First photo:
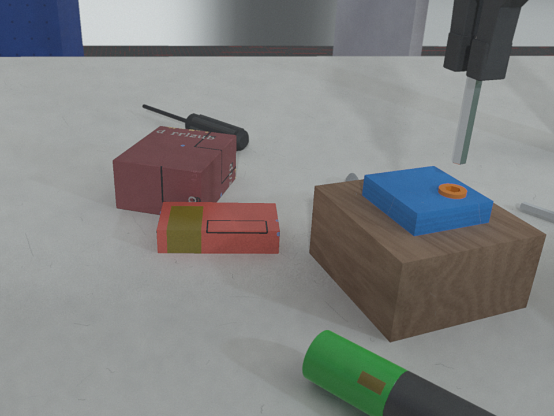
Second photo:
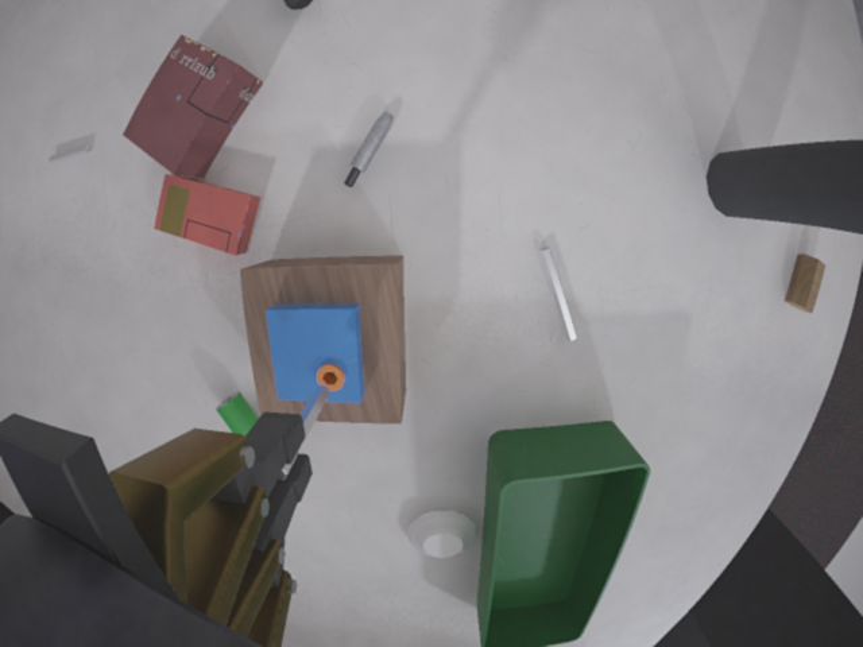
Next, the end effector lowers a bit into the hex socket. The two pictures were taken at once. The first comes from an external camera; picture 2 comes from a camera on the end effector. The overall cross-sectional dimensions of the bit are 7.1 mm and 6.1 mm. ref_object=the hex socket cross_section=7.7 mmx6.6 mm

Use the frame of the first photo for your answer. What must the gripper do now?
It's lined up and straight, so push it straight in.
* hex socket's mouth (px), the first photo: (452, 189)
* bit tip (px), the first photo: (458, 162)
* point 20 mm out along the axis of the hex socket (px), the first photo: (460, 149)
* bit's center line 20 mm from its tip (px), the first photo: (466, 120)
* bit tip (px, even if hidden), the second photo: (323, 391)
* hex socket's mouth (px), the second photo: (330, 378)
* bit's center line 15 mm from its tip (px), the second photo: (313, 407)
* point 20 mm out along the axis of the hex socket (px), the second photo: (318, 397)
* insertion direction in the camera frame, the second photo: [0.00, -0.27, 0.96]
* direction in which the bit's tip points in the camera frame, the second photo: [0.00, -0.28, 0.96]
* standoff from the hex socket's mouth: 14 mm
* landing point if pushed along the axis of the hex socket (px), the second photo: (330, 378)
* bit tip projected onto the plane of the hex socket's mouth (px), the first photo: (453, 189)

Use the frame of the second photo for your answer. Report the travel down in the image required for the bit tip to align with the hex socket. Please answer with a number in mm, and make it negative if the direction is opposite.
0
